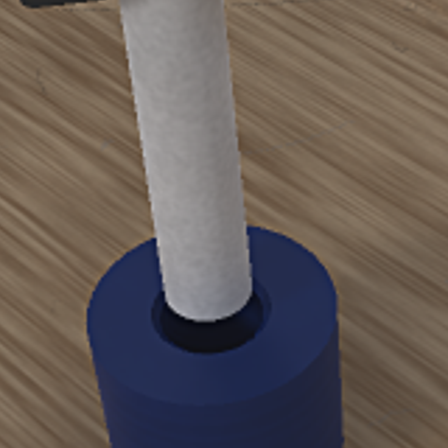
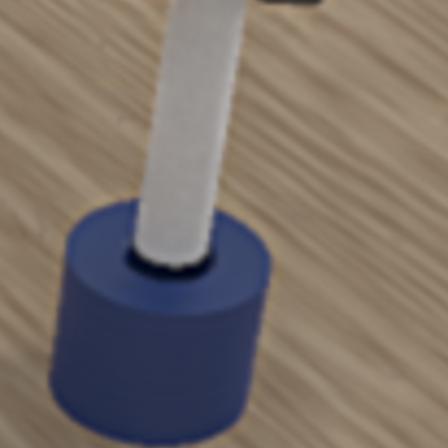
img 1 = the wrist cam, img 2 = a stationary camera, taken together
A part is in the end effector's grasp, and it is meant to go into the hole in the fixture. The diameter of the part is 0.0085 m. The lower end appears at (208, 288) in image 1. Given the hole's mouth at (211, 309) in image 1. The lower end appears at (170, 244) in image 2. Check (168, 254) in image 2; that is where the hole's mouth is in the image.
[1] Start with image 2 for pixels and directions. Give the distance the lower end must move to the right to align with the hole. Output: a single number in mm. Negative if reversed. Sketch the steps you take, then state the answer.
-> Lower end at (170, 244), hole at (168, 254)
Gap along the axis ≈ 2.1 mm
Pushed straight in, it lands at (168, 258)
Its miss has a component of 0.6 px to the right
Scale that way ≈ 8.51 px/mm
Offset = 0.6 / 8.51 = 0.1 mm
Answer: -0.1
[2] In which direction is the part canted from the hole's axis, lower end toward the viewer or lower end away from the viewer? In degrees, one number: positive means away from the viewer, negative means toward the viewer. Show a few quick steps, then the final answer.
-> If it were straight, the part would be seen about 56° from end-on
It's seen about 56° from end-on
Its upper end leans 56 - 56 = 0°
Answer: 0
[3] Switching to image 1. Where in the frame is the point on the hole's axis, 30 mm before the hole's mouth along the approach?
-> (179, 62)
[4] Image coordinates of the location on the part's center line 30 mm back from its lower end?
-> (176, 37)
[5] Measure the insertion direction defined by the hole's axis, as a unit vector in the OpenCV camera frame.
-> [0.10, 0.66, 0.75]
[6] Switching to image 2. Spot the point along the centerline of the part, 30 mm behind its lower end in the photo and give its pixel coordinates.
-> (204, 24)
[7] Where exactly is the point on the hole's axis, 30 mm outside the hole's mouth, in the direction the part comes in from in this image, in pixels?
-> (202, 37)
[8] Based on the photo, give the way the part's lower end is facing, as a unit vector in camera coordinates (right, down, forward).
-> [0.00, 0.75, 0.66]
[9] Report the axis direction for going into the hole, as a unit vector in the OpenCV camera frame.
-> [0.00, 0.75, 0.67]
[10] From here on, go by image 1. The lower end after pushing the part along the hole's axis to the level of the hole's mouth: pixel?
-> (210, 303)
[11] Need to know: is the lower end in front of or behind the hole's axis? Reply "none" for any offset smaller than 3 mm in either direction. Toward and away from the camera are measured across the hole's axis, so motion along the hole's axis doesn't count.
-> none
